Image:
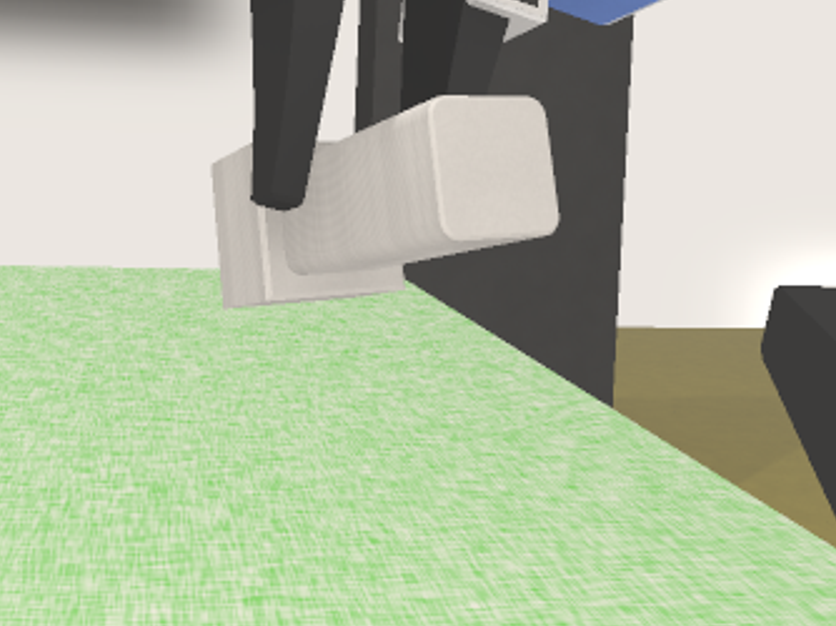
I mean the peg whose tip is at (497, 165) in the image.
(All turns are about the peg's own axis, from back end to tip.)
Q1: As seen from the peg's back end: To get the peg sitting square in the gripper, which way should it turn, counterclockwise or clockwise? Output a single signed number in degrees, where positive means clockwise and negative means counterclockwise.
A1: -14.6

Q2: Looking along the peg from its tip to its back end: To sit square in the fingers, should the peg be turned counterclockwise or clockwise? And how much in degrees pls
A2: 14.6° clockwise

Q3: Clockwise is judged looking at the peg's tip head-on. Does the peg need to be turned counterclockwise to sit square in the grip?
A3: No

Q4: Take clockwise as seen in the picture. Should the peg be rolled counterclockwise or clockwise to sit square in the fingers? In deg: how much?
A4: 14.6° clockwise
